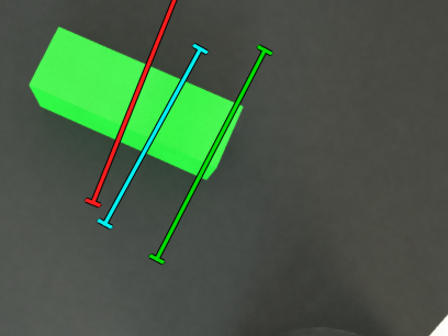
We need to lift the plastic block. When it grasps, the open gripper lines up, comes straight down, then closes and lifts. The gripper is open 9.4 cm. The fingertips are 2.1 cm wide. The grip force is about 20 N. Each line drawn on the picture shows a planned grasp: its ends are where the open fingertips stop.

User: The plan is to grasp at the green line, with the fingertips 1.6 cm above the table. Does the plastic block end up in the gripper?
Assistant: Yes.
